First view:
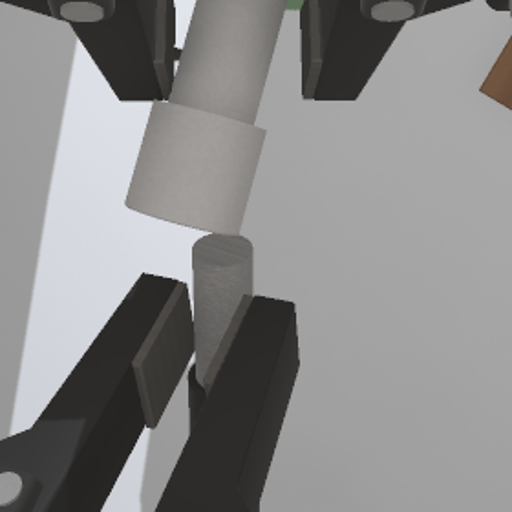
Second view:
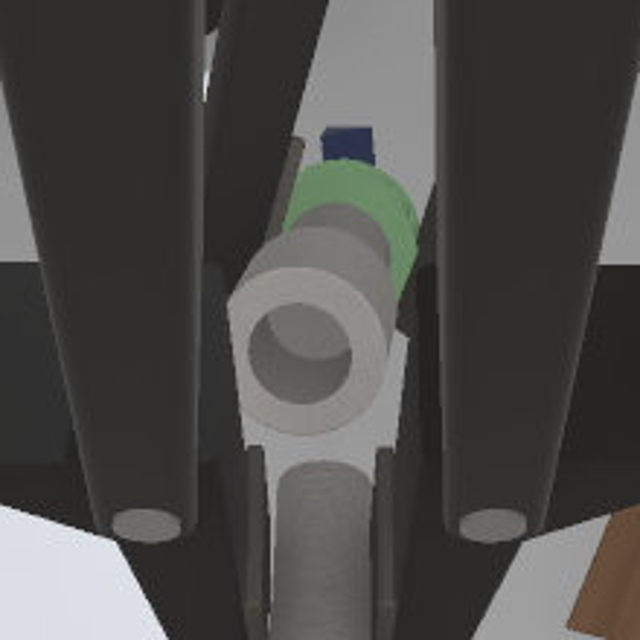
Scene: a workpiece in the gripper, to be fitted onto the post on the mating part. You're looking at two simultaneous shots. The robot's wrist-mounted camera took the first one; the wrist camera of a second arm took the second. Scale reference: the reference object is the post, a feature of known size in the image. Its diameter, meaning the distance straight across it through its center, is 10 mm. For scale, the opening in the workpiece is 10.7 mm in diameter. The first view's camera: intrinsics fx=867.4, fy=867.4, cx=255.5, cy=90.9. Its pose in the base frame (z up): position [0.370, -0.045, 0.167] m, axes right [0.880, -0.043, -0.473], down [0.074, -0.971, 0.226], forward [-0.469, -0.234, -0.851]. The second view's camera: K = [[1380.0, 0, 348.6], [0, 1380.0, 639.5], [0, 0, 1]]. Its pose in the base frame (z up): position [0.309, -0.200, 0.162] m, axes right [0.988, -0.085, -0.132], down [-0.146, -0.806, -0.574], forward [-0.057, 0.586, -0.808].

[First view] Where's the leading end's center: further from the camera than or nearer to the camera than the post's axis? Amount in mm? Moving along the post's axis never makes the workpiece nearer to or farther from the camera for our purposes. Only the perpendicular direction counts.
nearer, 7.2 mm
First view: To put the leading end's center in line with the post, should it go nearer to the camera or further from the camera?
further
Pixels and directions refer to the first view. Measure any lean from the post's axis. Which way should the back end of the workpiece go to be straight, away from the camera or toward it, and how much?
Toward the camera, 27 degrees.
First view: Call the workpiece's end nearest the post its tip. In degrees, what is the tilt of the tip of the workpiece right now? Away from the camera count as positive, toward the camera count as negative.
-27°
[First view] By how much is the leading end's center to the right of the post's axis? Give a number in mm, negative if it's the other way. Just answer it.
-6.3
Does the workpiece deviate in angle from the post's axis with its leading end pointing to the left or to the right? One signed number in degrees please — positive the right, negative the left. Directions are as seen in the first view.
-17
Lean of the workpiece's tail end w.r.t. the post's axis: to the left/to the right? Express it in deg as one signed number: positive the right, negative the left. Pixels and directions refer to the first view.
17
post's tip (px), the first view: (222, 248)
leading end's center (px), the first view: (181, 220)
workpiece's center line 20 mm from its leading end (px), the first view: (216, 92)
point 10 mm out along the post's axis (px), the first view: (221, 195)
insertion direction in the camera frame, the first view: [0.00, 0.92, 0.39]
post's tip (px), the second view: (325, 488)
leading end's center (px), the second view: (299, 354)
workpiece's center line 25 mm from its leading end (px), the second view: (326, 284)
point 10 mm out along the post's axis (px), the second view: (327, 411)
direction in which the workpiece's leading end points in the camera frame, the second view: [-0.09, 0.51, -0.86]
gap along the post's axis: 10.1 mm
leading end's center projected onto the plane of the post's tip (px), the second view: (296, 435)
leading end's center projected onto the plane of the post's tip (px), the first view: (183, 276)
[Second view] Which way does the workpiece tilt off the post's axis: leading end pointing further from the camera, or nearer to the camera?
nearer
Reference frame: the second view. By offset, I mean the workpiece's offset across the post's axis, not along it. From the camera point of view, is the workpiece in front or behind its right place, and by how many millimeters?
In front, 9.1 mm
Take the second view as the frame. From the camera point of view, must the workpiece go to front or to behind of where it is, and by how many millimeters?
To behind, 9.1 mm
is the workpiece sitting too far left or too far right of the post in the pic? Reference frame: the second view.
too far left
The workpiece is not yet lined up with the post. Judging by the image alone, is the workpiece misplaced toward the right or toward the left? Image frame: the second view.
Toward the left
